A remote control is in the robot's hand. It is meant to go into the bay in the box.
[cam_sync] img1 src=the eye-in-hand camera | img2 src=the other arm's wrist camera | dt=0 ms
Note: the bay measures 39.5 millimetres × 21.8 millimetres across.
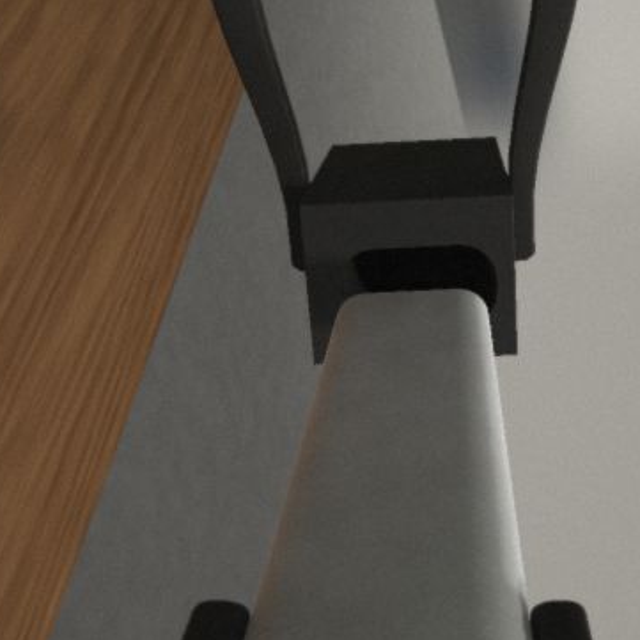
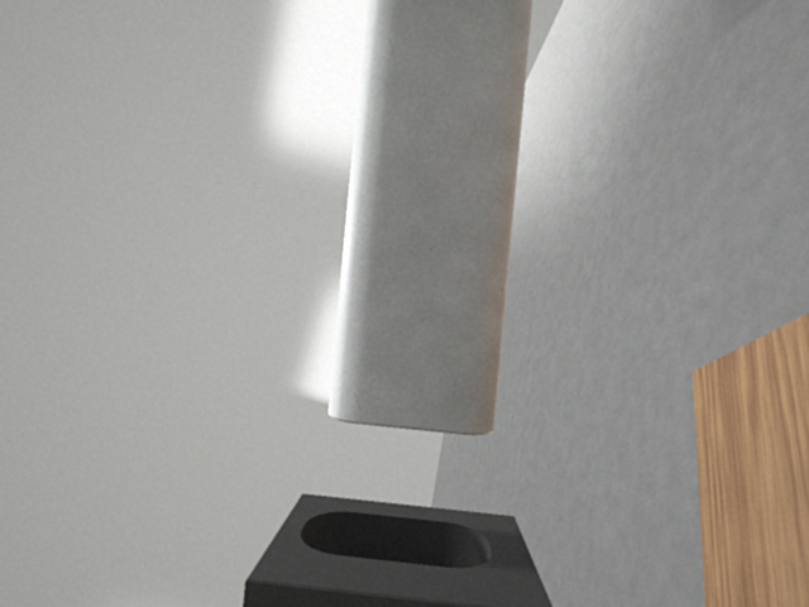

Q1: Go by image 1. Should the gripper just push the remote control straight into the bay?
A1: Yes. It's lined up and straight, so guide it straight in.
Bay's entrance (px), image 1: (418, 288)
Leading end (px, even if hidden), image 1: (412, 325)
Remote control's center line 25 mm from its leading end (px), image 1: (409, 368)
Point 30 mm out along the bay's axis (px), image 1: (415, 331)
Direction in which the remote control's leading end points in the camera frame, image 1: [0.00, -0.32, 0.95]
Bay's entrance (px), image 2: (396, 537)
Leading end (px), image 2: (410, 420)
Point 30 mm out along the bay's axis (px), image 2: (409, 394)
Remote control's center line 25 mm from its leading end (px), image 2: (421, 303)
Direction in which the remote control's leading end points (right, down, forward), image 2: [-0.09, 1.00, 0.00]
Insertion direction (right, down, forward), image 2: [-0.09, 1.00, 0.00]
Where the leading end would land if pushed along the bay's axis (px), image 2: (399, 536)
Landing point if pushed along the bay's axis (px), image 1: (415, 290)
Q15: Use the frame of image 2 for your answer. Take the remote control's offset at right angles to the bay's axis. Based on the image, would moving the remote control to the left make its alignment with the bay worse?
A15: No
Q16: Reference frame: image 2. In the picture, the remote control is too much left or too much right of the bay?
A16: Too much right
